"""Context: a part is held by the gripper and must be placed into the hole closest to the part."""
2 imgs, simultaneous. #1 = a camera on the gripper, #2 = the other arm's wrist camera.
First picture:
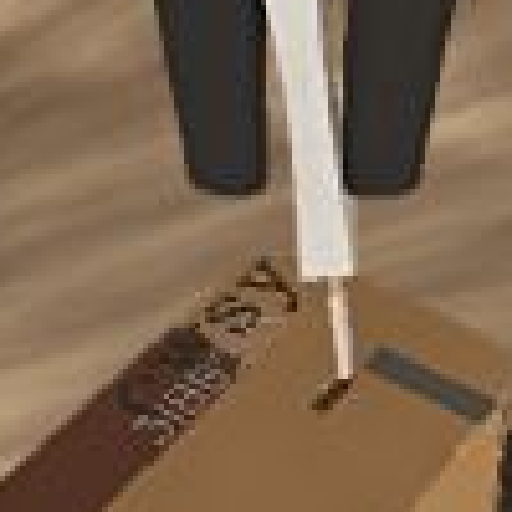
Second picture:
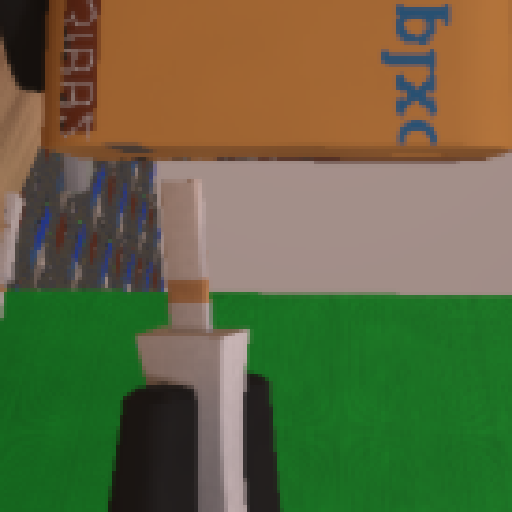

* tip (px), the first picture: [344, 358]
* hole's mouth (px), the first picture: [333, 391]
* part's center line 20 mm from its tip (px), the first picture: [319, 162]
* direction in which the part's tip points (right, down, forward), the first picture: [0.09, 0.82, 0.56]
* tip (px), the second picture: [180, 180]
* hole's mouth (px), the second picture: [195, 153]
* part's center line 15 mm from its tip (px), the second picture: [192, 347]
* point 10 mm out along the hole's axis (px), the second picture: [193, 263]
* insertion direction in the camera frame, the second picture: [0.00, -0.98, 0.18]
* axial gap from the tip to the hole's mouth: 3 mm
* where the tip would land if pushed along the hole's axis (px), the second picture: [181, 153]
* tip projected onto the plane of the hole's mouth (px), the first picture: [344, 381]

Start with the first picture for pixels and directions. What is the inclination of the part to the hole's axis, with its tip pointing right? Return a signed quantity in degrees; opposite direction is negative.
6.0

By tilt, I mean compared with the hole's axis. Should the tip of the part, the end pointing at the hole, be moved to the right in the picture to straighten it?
No

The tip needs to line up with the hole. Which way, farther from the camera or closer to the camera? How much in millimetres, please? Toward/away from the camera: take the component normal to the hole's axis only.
1 mm closer

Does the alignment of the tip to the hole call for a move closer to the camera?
yes

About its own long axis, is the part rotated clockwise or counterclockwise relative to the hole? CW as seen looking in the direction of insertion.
counterclockwise

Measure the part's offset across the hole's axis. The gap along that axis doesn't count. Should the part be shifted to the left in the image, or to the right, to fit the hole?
It should be shifted to the left.

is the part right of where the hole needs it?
yes
